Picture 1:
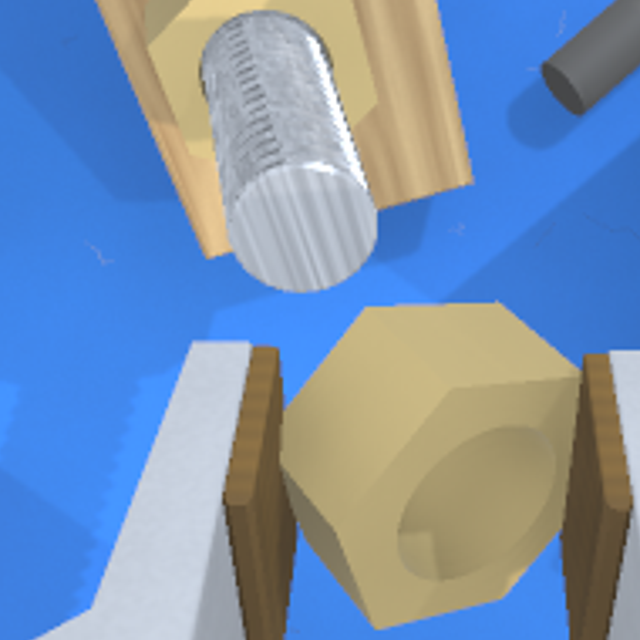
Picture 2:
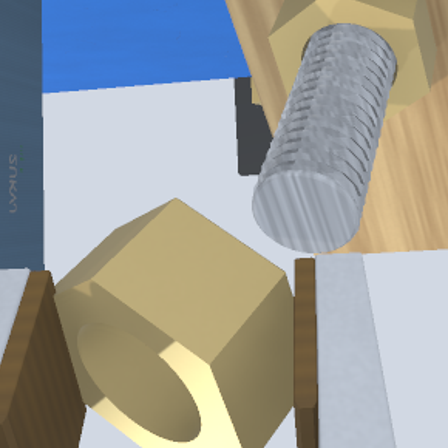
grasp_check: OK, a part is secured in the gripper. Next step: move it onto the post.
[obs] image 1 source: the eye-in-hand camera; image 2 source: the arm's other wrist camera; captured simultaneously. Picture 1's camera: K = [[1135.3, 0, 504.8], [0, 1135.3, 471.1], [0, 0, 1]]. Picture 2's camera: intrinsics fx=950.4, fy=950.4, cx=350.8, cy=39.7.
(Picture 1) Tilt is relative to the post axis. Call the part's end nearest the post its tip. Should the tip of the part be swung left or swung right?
It should be swung right.

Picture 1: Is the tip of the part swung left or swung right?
It's swung left.

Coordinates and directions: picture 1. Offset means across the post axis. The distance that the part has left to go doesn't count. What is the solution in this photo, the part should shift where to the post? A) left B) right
A

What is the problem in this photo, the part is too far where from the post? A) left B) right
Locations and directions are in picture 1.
B

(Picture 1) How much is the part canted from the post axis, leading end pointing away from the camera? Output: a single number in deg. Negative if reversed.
-3

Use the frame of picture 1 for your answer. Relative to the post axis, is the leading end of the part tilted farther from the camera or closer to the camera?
closer

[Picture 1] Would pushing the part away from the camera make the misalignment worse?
Yes
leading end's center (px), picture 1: (399, 422)
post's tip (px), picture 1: (305, 232)
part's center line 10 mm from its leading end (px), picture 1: (456, 482)
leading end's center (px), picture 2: (214, 296)
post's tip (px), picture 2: (304, 215)
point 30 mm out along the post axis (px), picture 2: (249, 397)
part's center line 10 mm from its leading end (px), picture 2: (159, 359)
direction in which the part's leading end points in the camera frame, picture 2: [0.50, -0.49, 0.71]
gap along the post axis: 22.7 mm
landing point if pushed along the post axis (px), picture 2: (261, 170)
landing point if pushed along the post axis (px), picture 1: (361, 289)

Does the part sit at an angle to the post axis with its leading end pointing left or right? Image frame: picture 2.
right

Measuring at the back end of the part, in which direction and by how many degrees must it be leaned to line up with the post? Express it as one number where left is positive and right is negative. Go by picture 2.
-19°
